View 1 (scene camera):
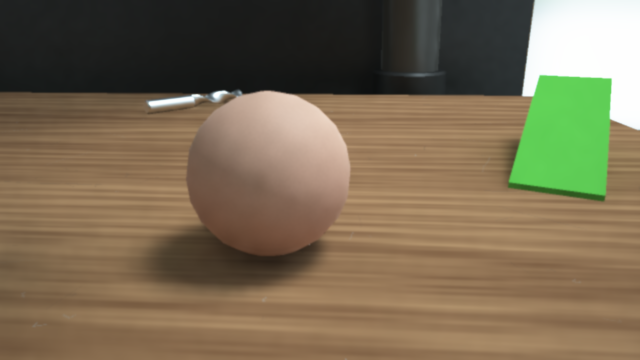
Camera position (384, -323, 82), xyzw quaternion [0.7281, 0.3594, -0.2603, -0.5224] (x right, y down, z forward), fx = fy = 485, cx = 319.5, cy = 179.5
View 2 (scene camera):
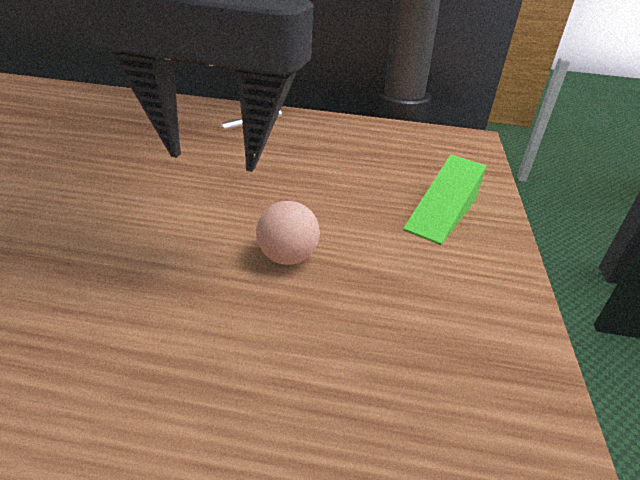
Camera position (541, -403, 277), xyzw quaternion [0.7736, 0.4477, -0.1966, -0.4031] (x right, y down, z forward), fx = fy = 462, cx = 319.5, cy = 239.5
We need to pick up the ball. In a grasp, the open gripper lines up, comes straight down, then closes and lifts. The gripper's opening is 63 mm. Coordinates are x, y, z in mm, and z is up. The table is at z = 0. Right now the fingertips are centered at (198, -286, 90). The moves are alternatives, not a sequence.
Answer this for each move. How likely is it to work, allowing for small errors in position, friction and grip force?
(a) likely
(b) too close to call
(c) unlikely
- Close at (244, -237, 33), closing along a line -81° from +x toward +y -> a
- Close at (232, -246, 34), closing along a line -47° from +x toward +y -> b
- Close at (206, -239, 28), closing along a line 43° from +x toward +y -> c
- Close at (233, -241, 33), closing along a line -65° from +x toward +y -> a
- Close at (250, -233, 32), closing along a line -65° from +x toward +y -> a
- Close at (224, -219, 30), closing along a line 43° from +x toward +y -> c
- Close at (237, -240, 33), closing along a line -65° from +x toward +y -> a
